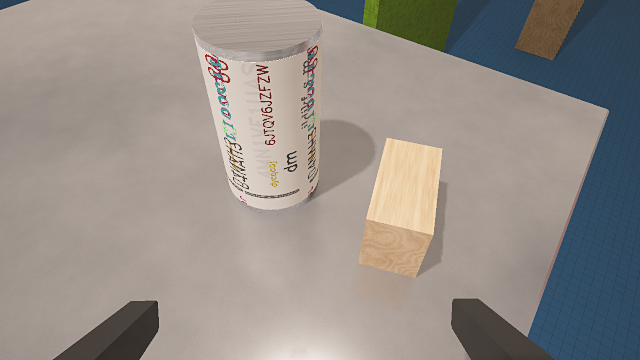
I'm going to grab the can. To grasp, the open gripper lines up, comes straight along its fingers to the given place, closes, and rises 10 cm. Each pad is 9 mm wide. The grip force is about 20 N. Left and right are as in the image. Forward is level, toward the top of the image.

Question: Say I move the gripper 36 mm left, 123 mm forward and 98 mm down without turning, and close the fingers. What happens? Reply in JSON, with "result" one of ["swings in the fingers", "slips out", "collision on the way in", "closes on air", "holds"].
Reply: {"result": "slips out"}
